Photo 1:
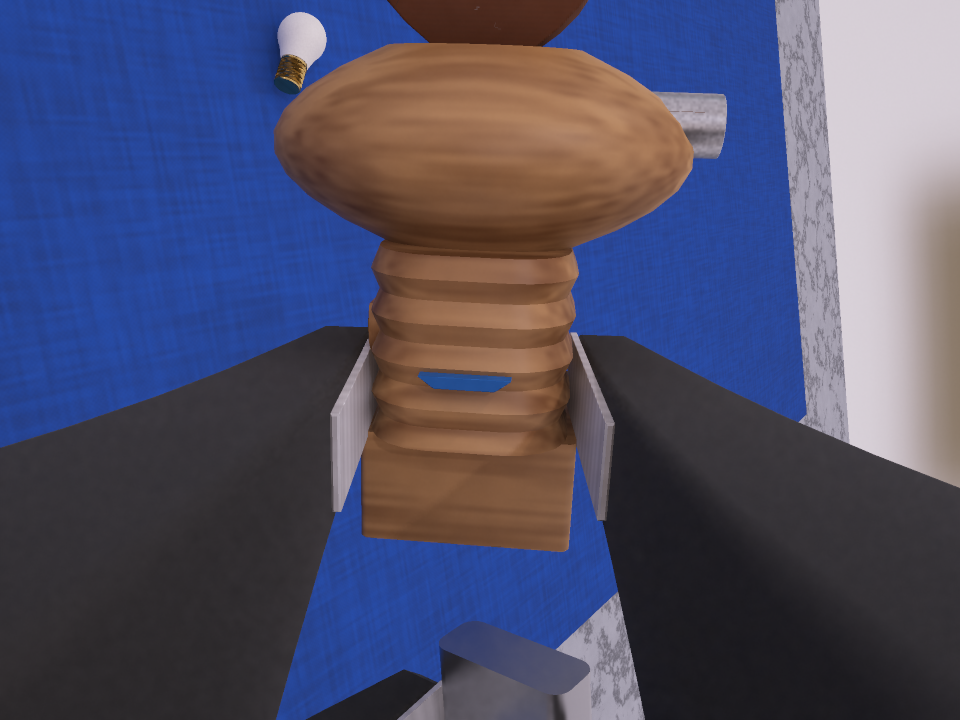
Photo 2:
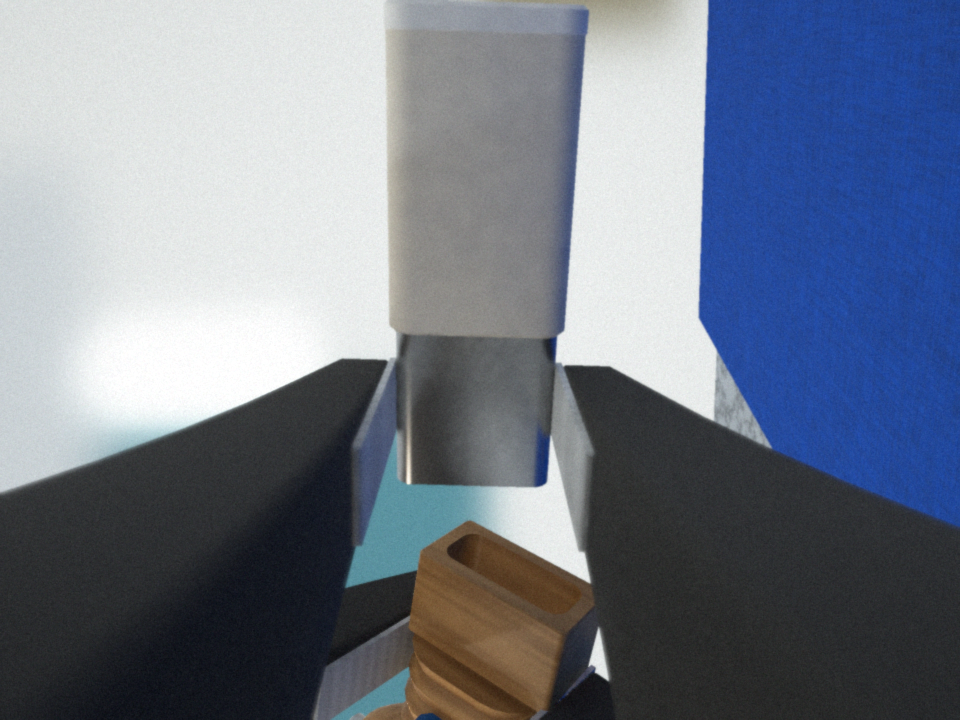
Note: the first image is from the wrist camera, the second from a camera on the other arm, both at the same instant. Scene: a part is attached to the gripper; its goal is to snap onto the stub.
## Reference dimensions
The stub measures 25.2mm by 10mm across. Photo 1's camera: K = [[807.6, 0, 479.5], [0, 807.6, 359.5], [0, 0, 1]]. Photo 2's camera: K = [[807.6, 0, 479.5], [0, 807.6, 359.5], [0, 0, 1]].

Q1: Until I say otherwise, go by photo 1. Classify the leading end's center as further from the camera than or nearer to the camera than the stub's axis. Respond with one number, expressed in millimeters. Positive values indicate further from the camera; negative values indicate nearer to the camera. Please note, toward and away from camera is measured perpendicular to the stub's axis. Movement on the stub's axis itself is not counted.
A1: 6
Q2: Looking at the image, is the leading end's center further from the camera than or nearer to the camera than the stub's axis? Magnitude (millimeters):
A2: 6 mm further
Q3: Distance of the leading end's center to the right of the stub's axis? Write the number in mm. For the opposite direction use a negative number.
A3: -5
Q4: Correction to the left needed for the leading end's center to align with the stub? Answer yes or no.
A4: No
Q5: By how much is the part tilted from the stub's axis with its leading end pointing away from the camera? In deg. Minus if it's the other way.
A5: 5
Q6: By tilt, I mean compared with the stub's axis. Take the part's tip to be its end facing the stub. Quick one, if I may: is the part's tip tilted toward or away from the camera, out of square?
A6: Away
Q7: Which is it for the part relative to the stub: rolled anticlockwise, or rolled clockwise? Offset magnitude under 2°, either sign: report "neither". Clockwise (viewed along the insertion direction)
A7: Anticlockwise
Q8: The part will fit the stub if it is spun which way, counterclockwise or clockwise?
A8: clockwise
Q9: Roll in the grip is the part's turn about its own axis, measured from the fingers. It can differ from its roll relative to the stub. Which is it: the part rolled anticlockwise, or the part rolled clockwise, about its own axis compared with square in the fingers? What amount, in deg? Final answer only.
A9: 5° clockwise
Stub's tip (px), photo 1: (511, 654)
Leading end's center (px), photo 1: (468, 519)
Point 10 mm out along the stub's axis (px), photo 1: (508, 596)
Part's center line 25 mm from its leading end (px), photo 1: (473, 370)
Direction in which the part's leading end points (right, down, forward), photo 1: [-0.04, 0.95, 0.29]
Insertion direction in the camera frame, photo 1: [0.06, 0.98, 0.21]
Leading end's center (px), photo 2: (512, 571)
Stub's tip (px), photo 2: (472, 470)
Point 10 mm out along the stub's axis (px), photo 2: (471, 521)
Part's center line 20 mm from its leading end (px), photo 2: (494, 658)
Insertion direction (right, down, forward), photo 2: [0.03, -0.93, -0.37]
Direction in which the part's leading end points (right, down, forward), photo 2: [0.16, -0.92, -0.36]
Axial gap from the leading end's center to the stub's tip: 21 mm
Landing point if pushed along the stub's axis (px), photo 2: (518, 470)
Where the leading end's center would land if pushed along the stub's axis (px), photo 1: (476, 637)
